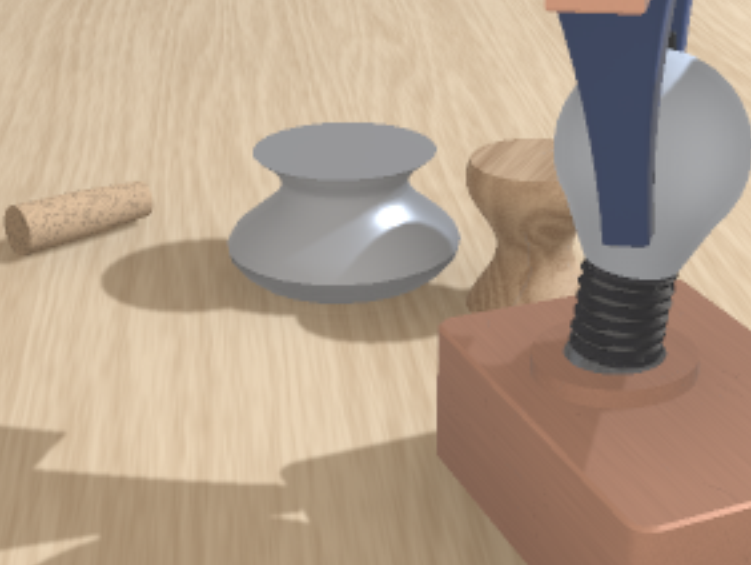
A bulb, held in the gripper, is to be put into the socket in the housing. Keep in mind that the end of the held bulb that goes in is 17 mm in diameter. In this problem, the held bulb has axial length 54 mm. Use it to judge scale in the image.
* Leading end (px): (614, 347)
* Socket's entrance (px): (615, 351)
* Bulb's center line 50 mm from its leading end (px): (667, 75)
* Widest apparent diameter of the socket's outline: 103 px
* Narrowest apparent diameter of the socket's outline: 45 px
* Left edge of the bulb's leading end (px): (570, 340)
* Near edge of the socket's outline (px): (614, 374)
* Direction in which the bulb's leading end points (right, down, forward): [-0.19, 0.95, 0.25]
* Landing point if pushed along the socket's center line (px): (614, 354)
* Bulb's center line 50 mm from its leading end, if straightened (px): (626, 71)
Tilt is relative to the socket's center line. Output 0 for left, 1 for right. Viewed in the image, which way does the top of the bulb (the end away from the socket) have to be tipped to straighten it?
0
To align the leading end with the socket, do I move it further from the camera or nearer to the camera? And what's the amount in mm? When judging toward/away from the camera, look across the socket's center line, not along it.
Further, 1.1 mm
